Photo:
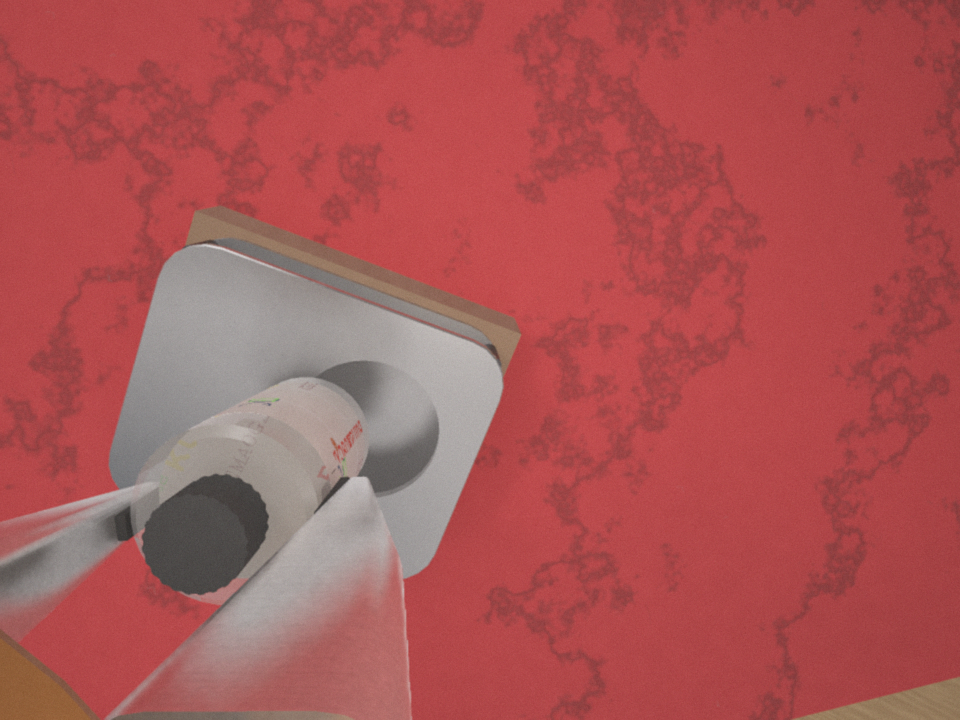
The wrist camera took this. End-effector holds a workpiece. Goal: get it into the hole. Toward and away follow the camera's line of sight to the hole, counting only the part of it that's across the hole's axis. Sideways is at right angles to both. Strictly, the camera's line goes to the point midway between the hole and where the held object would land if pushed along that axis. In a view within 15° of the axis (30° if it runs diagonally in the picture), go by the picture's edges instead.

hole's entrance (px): [365, 431]
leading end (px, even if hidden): [308, 436]
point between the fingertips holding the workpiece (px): [258, 489]
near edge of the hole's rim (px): [392, 366]
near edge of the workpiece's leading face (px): [329, 387]
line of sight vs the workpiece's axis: 19°
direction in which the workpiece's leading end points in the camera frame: [-0.02, -0.11, 0.99]
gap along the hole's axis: 3.8 mm
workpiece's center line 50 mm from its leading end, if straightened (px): [264, 523]
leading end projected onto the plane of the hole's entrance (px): [311, 432]
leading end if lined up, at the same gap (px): [364, 436]

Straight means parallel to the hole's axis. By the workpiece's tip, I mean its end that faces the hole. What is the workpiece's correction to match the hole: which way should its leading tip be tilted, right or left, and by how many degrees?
Left, 6 degrees

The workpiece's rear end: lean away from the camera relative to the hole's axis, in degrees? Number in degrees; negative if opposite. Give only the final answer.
-7

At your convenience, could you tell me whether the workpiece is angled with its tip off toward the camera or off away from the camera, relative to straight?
Away
